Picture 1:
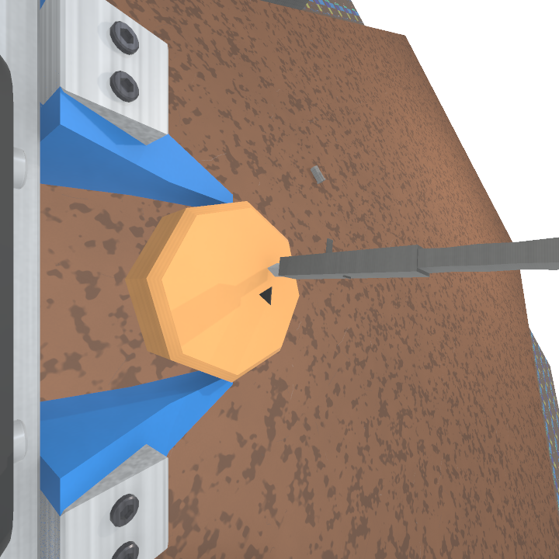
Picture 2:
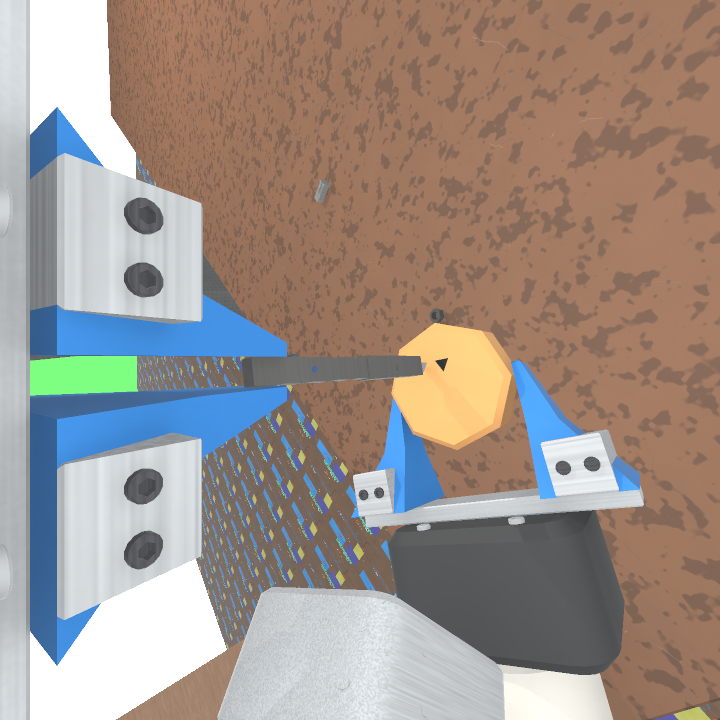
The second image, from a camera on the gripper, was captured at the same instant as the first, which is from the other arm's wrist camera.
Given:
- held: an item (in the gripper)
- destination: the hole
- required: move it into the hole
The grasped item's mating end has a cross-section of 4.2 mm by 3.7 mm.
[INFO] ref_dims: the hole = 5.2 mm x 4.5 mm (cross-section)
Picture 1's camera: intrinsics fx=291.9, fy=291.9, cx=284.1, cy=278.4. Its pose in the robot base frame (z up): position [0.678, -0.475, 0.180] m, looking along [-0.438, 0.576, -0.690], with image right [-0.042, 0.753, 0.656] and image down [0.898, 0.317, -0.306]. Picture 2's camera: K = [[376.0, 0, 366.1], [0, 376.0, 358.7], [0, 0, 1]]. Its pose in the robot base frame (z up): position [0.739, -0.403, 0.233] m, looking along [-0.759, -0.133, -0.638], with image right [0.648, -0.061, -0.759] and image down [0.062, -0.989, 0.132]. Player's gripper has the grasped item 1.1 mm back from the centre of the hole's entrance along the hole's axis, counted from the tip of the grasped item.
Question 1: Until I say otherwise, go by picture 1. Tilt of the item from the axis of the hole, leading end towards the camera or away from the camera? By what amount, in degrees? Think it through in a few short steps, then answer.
If it were straight, the item would be seen about 44° from end-on
It's seen about 44° from end-on
Its back end leans 44 - 44 = 0°
Answer: 0°
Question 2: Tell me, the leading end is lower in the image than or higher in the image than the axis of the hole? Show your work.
Leading end at [272, 269], hole at [267, 295]
Gap along the axis ≈ 1.1 mm
Pushed straight in, it lands at [270, 269]
Its miss has a component of 25.8 px up in the image
Scale that way ≈ 3.29 px/mm
Offset = 25.8 / 3.29 = 7.8 mm
Answer: Higher
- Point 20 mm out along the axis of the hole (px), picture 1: [320, 297]
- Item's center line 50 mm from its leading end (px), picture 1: [460, 259]
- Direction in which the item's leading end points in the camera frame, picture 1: [-0.72, 0.01, 0.69]
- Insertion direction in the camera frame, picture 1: [-0.72, 0.02, 0.69]
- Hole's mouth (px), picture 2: [442, 363]
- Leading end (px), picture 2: [423, 366]
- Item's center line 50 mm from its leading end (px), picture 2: [349, 368]
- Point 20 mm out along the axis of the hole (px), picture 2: [419, 364]
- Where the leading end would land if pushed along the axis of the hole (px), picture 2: [424, 366]
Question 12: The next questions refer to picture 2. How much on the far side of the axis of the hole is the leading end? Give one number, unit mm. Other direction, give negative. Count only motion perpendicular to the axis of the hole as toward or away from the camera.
7.9
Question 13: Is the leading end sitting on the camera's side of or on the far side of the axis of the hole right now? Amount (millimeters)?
Far side, 7.9 mm
